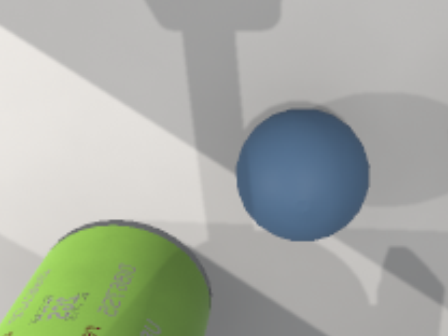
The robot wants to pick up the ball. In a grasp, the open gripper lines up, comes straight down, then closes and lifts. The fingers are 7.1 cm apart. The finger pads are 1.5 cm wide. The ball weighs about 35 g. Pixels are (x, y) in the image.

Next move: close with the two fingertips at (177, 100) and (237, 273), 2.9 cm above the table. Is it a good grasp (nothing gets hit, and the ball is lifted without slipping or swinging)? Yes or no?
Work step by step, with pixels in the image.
Way in: clear.
Between the pads: nothing. They close 0.3 cm to the side of it.
Answer: No
